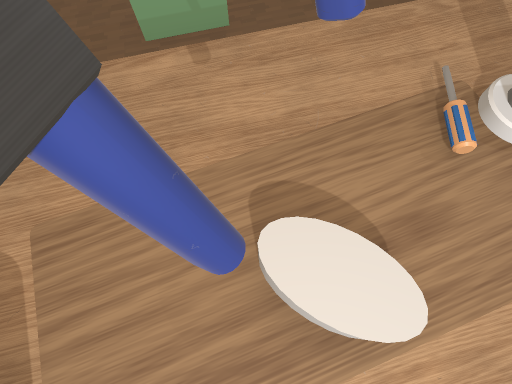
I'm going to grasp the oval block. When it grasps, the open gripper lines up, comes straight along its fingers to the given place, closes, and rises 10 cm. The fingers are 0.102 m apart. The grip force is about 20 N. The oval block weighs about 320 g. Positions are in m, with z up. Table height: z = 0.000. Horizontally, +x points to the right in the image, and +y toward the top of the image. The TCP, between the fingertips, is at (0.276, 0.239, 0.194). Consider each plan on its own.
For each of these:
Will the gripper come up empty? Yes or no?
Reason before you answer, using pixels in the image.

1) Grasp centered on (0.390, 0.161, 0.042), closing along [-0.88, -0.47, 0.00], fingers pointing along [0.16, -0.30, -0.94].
Open fingertips: (376, 369) and (486, 296)
Their height above the table: 0.042 m
Way in: clear.
The fingers overlap it by 0.005 m from their tips.
They only catch its edge, so the first finger pushes it aside.
Answer: Yes

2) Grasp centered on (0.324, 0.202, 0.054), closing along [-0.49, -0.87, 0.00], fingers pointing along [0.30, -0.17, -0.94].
Open fingertips: (311, 337) and (365, 214)
Their height above the table: 0.054 m
Way in: clear.
Between the pads: nothing. They close 0.008 m short of it.
Answer: Yes

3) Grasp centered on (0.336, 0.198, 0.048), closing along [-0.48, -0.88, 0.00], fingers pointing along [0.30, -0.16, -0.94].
Open fingertips: (327, 343) and (376, 221)
Their height above the table: 0.048 m
Way in: clear.
Between the pads: nothing. They close 0.001 m short of it.
Answer: Yes

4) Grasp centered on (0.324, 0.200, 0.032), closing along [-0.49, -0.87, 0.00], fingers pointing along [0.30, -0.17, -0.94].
Open fingertips: (306, 339) and (357, 225)
Their height above the table: 0.032 m
Way in: clear.
The fingers overlap it by 0.015 m from their tips.
Width at the pads: 0.074 m
Once gripped, the pads press on it head-on.
Weight: about 320 g
Center of mass: (332, 278)
The pads can hold that.
Answer: No

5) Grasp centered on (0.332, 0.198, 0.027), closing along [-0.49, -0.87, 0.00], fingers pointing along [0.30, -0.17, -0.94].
Open fingertips: (315, 341) and (364, 229)
Their height above the table: 0.027 m
Way in: clear.
The fingers overlap it by 0.021 m from their tips.
Width at the pads: 0.074 m
Once gripped, the pads press on it head-on.
Weight: about 320 g
Center of mass: (332, 278)
The pads can hold that.
Answer: No

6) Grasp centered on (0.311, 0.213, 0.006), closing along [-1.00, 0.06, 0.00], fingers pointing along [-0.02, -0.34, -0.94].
Open fingertips: (255, 264) and (368, 270)
Their height above the table: 0.006 m
Way in: a finger hits the oval block at (384, 251).
Answer: Yes
